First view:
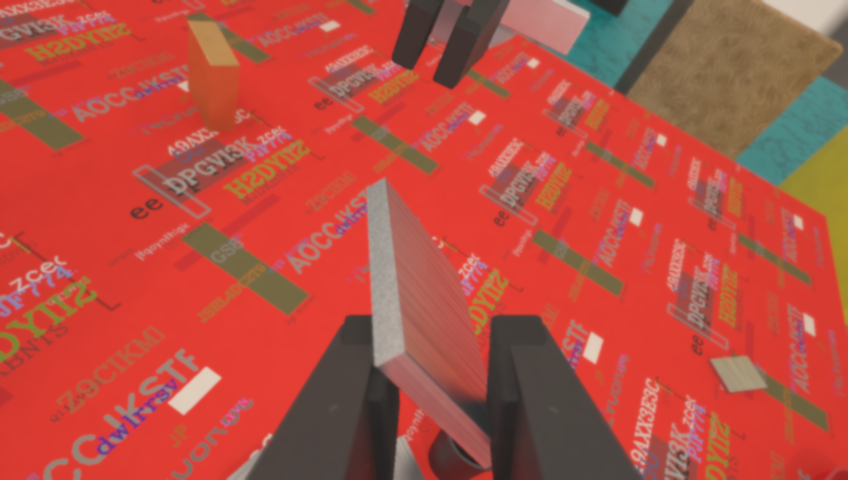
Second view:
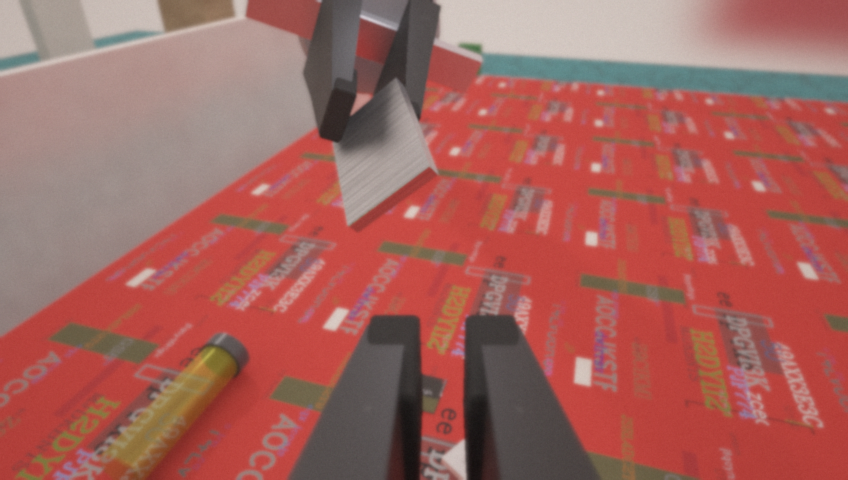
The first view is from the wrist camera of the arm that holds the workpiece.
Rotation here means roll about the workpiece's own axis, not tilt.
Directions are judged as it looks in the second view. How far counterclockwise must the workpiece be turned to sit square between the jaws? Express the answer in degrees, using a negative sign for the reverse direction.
+31
